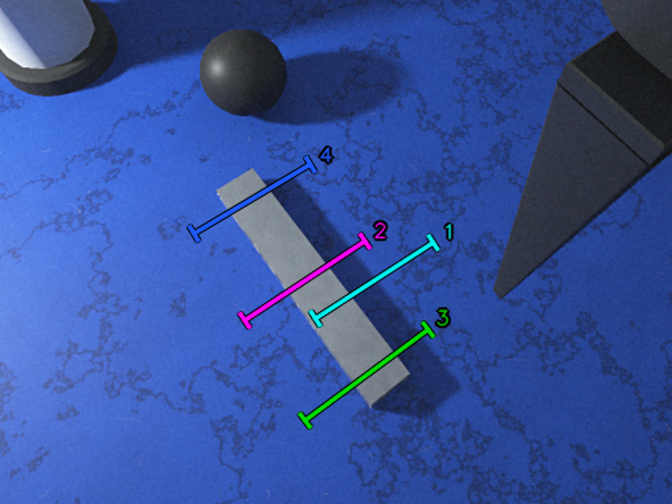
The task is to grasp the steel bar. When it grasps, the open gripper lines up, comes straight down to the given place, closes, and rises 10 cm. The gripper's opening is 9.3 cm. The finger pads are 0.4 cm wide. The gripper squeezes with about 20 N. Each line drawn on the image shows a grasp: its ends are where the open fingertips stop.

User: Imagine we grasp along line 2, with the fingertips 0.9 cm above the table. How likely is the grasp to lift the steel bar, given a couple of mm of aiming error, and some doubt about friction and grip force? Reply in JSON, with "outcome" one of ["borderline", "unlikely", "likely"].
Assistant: {"outcome": "likely"}
